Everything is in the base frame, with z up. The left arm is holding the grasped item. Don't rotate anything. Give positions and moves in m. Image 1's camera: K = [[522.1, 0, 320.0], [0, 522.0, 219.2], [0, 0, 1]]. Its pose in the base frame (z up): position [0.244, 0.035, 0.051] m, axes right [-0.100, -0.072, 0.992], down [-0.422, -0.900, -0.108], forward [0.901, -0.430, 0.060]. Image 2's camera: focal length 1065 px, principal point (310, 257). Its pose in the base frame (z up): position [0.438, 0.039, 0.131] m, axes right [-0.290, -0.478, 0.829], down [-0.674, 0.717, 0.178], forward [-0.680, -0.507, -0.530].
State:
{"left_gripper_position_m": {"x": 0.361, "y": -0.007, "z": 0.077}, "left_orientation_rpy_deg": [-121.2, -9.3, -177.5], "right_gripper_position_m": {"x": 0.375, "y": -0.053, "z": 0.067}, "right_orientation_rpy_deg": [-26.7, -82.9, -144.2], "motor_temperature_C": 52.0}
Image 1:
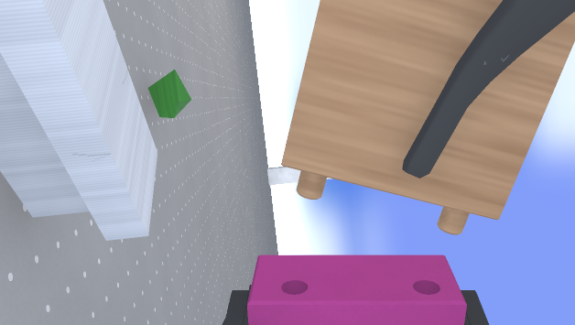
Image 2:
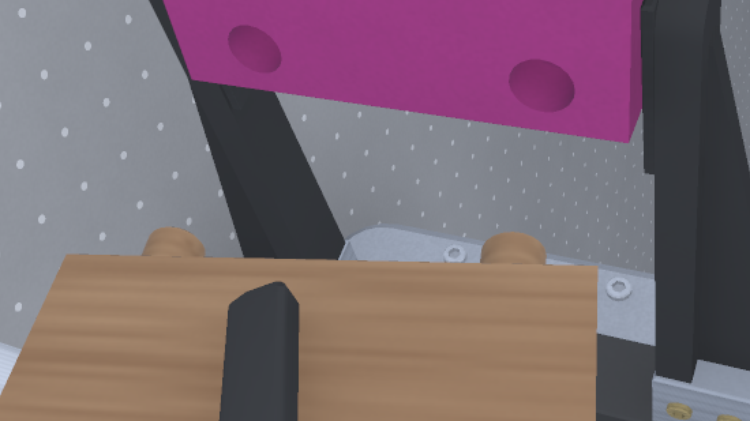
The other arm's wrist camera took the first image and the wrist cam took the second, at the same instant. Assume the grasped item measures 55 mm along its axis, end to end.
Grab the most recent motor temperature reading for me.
52.0 C
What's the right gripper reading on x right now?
0.375 m
